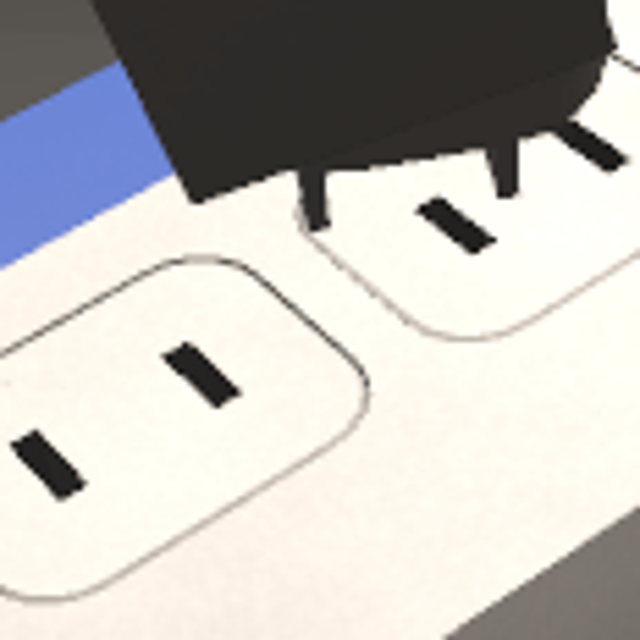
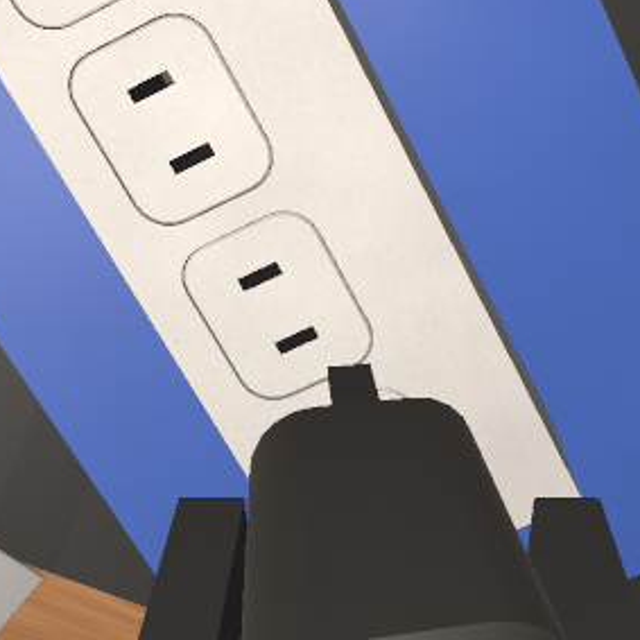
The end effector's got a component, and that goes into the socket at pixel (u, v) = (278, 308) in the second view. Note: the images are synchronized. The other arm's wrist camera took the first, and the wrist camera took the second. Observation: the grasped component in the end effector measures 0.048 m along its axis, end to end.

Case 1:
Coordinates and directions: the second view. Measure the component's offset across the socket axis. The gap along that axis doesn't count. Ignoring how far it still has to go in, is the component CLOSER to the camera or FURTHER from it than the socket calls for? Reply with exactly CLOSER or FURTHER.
FURTHER

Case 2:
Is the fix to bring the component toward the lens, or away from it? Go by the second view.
Toward the lens, 7.1 mm.

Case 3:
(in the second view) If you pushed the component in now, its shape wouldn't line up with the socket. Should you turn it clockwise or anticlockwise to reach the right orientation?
Turn it anticlockwise.

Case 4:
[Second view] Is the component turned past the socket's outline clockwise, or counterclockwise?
clockwise

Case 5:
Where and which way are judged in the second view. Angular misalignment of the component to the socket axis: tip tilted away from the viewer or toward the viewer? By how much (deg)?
4° away

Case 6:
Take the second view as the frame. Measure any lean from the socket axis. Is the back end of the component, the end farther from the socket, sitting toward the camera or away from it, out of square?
Toward the camera

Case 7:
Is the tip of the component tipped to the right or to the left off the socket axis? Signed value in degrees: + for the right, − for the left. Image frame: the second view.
-8

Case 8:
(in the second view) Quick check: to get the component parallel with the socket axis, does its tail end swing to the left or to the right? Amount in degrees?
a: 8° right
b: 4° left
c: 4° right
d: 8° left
d

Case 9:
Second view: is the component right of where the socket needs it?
yes

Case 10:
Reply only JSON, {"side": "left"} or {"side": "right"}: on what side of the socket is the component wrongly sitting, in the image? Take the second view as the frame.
{"side": "right"}

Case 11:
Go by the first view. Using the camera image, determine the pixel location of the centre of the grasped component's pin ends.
(406, 183)

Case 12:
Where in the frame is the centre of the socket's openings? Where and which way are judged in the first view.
(523, 184)

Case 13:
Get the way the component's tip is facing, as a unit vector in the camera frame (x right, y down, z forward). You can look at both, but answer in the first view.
[-0.07, 0.74, 0.67]

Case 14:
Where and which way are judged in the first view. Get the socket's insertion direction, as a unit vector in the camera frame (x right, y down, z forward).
[0.03, 0.82, 0.57]

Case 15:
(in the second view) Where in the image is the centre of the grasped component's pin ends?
(349, 408)

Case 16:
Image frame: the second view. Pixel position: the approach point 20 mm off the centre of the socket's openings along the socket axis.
(257, 385)

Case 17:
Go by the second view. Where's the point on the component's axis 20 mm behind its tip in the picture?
(368, 509)

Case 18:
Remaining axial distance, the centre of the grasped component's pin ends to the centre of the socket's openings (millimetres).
12.2 mm

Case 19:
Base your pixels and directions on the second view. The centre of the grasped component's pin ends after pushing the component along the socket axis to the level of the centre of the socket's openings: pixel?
(352, 359)

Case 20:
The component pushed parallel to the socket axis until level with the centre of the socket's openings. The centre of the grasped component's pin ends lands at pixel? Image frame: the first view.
(430, 317)

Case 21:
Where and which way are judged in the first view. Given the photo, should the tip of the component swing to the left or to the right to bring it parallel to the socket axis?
Right

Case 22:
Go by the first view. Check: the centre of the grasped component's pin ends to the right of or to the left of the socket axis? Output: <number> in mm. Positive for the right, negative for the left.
-8.1

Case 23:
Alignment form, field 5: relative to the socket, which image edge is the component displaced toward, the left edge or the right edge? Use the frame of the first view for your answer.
Left edge

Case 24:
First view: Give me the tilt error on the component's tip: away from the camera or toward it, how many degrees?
Away from the camera, 8°

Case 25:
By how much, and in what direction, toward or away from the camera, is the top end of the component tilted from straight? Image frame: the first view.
8° toward the camera
